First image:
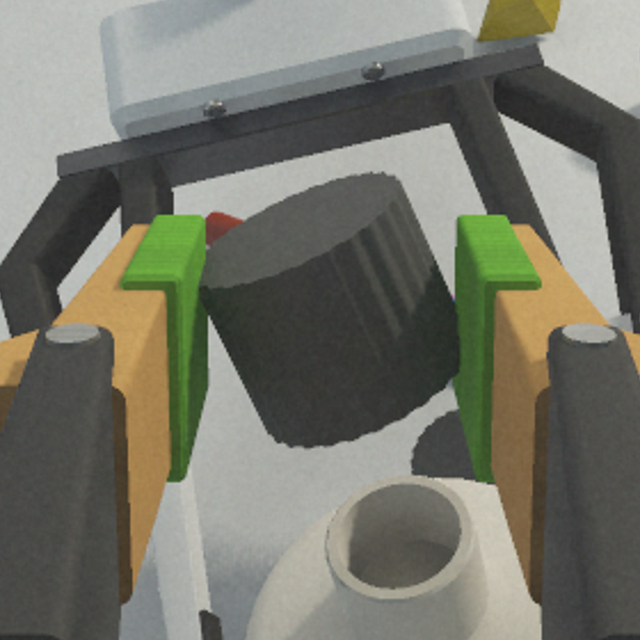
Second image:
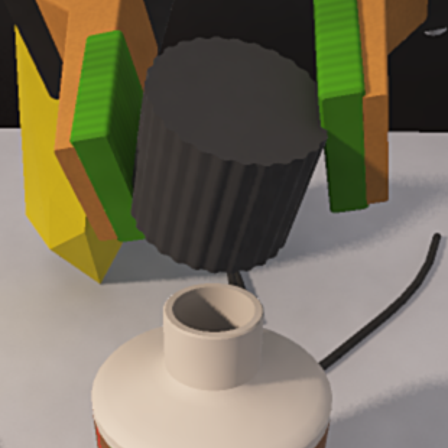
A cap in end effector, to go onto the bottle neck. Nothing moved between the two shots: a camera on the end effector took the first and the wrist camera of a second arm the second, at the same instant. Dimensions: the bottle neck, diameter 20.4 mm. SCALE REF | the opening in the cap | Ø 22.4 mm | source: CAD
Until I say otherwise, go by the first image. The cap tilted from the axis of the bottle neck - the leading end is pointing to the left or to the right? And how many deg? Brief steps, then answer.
Leading end at (366, 378)
20 mm back along its center line: (302, 242)
If it were straight, that would be at (334, 257)
The difference has a component of 27.4 px to the left
At about 8.31 px/mm, that's 27.4 / 8.31 = 3.3 mm
Its top leans asin(3.3 / 20) = 9° that way, so its leading end points to the right
Answer: 9° right
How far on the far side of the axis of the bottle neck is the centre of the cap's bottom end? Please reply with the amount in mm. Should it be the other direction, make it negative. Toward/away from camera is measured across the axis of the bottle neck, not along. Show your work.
The first image: leading end at (366, 378), bottle neck at (398, 534)
The second image: leading end at (210, 211), bottle neck at (213, 308)
Let g be the gap along the axis, d the offset away from the first image's camera, and s the offset to the right in the first image
s ≈ 1.2 mm
In the first image it looks 18.9 mm out along the axis: 0.63 g + 0.77 d = 18.9
In the second image it looks 16.6 mm out along the axis: 0.84 g - 0.54 d - 0.04 s = 16.6
Solving: g = 23.3 mm, d = 5.5 mm
Answer: +5.5
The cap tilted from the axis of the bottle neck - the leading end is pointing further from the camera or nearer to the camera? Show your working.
If it were straight, the cap would be seen about 46° from end-on
It's seen about 65° from end-on
Its top leans 65 - 46 = 19° further from the camera, so its leading end points nearer to the camera
Answer: nearer
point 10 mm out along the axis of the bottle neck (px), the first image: (385, 483)
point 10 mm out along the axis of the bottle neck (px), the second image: (214, 263)
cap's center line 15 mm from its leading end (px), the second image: (229, 138)
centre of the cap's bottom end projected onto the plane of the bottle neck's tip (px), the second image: (209, 323)
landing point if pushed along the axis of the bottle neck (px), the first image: (399, 500)
